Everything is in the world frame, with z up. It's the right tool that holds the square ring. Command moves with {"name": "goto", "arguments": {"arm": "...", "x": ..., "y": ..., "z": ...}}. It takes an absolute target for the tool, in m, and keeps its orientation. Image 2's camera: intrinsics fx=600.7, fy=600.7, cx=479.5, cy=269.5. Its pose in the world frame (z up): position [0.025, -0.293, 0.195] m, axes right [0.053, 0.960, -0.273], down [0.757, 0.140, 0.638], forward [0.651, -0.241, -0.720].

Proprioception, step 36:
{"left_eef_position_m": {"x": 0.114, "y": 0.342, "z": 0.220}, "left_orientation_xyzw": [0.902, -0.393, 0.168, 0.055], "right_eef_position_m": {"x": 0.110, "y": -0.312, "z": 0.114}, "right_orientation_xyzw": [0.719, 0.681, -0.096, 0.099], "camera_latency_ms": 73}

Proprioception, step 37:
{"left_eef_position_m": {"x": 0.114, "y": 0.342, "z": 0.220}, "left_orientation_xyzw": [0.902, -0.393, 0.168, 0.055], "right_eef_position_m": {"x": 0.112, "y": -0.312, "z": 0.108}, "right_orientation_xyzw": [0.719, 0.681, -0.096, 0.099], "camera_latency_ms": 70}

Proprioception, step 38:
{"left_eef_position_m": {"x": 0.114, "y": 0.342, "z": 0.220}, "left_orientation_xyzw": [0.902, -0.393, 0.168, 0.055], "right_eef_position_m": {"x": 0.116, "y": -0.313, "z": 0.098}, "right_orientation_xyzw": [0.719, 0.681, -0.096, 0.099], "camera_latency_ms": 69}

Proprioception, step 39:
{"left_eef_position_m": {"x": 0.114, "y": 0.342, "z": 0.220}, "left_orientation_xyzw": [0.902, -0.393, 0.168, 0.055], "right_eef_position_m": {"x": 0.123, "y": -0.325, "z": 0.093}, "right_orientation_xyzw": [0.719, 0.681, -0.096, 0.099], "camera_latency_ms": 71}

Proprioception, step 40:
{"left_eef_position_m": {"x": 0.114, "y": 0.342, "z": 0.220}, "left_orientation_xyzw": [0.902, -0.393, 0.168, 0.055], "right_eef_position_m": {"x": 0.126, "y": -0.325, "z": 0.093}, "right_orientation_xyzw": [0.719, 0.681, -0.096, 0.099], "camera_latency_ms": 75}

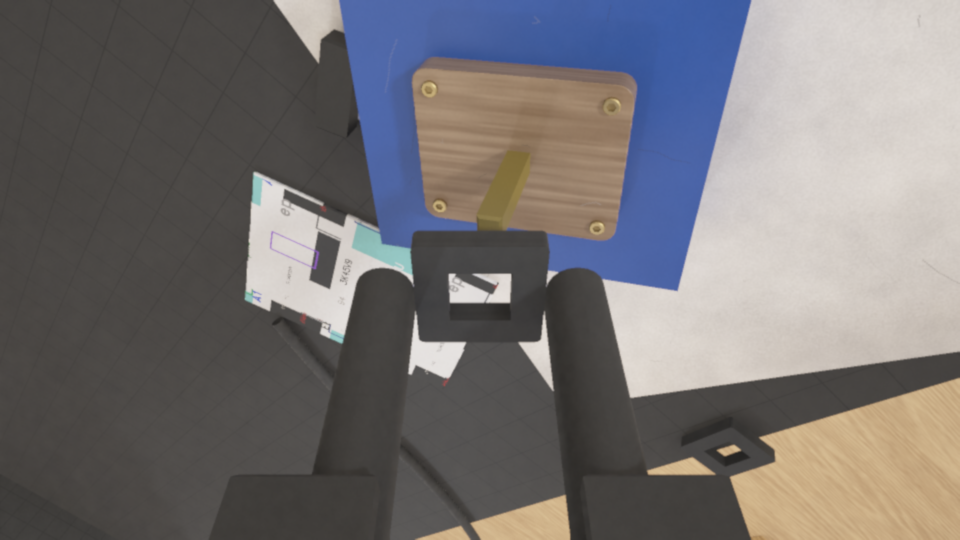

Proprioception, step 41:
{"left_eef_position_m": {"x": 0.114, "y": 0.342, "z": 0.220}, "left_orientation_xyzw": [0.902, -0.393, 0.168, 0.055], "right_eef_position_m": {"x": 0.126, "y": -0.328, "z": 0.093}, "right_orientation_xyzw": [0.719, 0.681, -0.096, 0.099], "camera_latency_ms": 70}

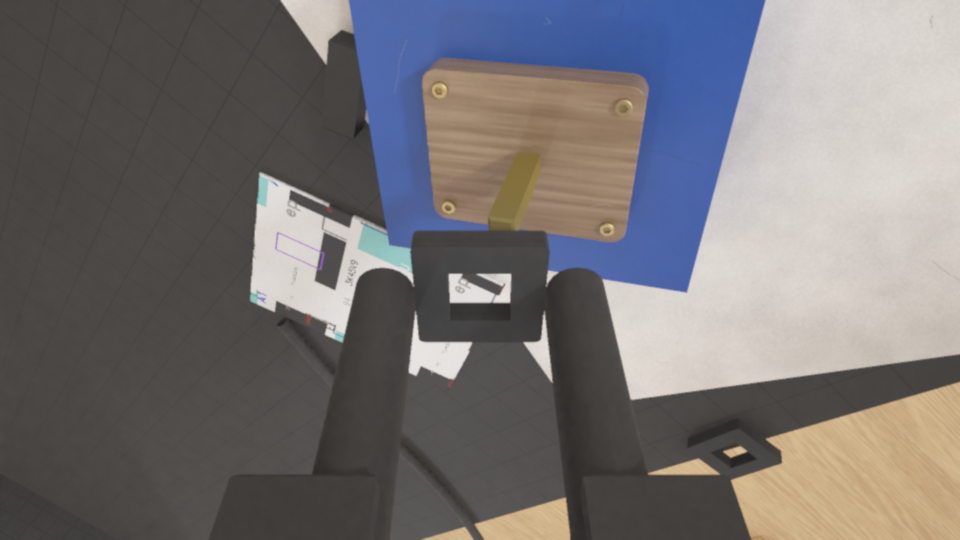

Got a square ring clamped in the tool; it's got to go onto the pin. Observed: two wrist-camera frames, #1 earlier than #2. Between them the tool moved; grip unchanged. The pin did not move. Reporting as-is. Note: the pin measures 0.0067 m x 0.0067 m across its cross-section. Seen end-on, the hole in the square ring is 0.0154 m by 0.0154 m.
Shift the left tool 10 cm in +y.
{"name": "goto", "arguments": {"arm": "left", "x": 0.114, "y": 0.442, "z": 0.220}}
